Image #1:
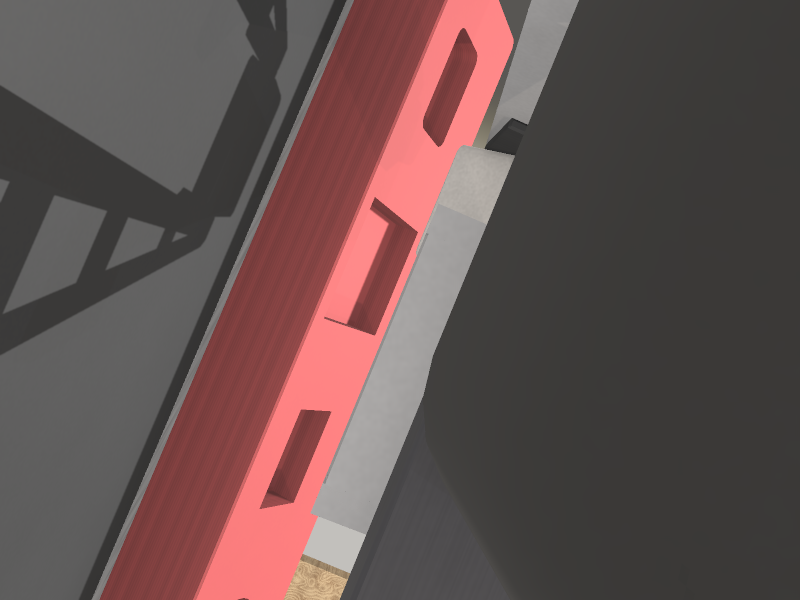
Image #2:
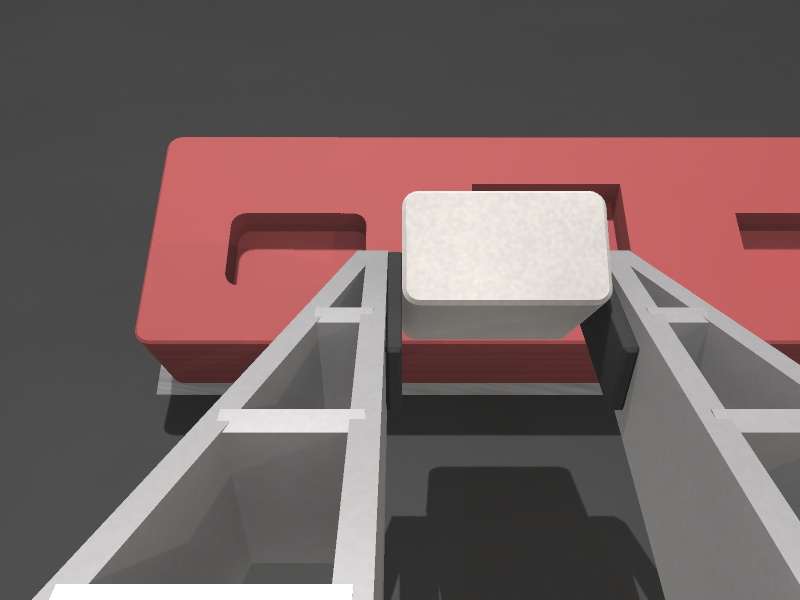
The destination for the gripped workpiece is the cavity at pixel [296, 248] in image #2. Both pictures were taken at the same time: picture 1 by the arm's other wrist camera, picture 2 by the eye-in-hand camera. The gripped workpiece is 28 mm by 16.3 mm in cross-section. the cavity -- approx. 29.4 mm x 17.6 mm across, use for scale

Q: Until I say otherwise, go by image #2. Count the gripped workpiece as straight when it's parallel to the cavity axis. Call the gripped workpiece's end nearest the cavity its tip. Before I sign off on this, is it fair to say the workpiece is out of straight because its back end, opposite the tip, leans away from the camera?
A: No
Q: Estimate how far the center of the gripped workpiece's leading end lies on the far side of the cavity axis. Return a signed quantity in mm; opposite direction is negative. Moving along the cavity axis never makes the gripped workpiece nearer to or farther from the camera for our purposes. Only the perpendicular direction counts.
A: -23.9
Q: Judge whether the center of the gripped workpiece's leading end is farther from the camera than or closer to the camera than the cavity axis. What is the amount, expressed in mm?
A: 23.9 mm closer
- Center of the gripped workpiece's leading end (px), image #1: (452, 211)
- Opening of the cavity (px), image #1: (451, 89)
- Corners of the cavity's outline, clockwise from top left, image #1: (462, 23), (479, 56), (440, 150), (420, 124)
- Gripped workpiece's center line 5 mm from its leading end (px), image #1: (470, 216)
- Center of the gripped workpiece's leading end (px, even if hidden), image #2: (484, 293)
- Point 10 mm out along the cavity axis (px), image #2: (290, 223)
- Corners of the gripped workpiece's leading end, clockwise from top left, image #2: (405, 250), (561, 250), (566, 337), (405, 337)
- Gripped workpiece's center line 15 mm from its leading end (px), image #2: (496, 267)
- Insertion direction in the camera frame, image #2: [0.00, 0.43, 0.90]
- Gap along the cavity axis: 22.9 mm
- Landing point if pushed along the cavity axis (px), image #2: (471, 342)
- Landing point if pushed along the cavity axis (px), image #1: (369, 184)
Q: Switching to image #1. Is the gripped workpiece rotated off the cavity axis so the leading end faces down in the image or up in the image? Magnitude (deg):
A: 3° down
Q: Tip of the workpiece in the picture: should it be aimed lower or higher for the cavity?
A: higher
